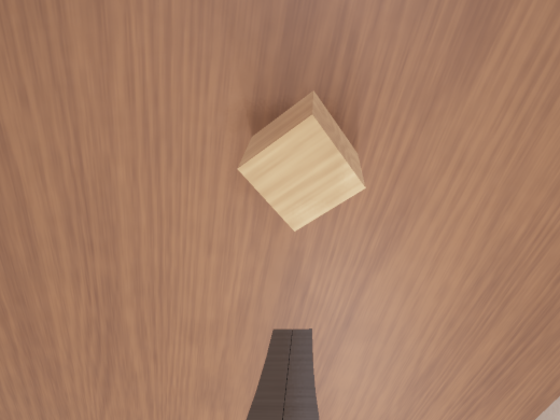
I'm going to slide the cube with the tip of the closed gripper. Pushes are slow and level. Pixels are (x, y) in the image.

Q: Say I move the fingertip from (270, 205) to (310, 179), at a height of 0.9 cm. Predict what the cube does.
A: It slides, and turns counterclockwise by about 30° (seen from above).
